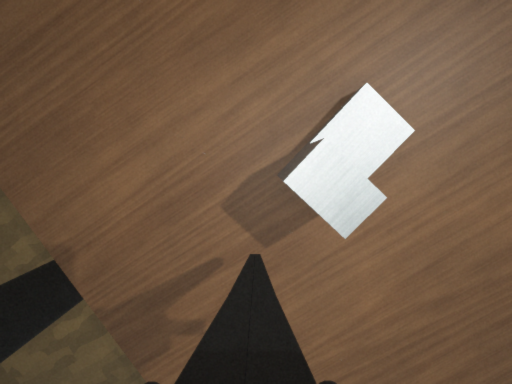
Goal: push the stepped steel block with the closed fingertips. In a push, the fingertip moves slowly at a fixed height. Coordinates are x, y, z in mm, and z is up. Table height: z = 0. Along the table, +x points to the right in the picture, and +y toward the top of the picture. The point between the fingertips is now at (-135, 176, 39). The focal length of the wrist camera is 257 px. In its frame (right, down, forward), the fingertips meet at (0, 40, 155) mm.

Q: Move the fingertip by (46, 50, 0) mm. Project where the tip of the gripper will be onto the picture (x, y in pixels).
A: (334, 174)

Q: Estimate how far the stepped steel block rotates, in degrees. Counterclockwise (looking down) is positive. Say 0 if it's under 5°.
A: 0
